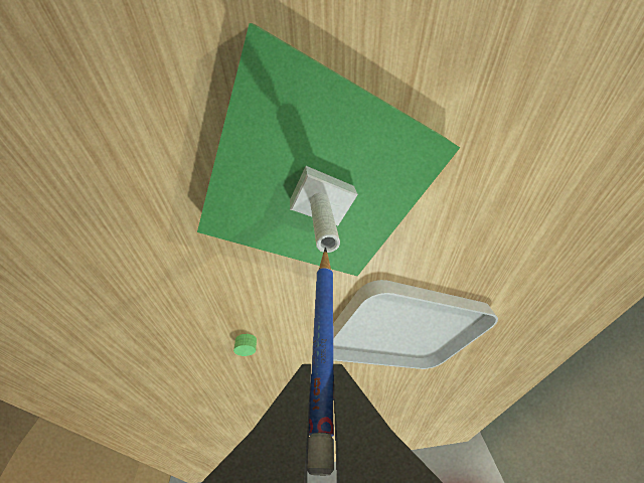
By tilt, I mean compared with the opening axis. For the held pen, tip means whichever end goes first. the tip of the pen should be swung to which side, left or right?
left
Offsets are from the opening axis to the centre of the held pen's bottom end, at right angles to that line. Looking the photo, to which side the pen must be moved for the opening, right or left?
Right
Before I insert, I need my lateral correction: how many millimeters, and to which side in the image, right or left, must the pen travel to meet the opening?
1.8 mm, right
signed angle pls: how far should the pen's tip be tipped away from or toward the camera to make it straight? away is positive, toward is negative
+2°
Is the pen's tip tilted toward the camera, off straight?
Yes.
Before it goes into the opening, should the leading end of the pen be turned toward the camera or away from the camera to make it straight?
away
